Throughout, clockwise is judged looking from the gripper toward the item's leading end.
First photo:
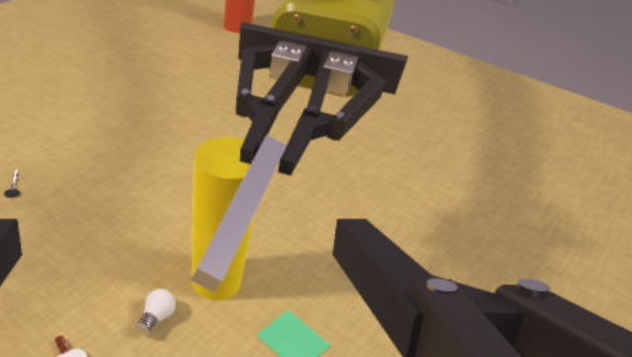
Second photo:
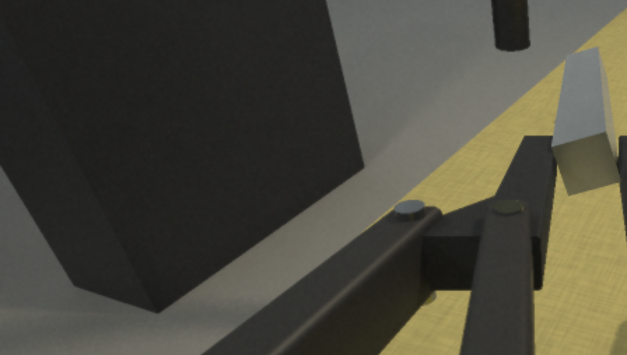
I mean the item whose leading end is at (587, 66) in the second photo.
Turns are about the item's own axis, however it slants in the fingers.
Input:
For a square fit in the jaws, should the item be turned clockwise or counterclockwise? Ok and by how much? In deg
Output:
Clockwise, 16.7°
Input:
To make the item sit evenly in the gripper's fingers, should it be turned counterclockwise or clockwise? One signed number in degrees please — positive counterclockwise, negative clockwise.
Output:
-16.7
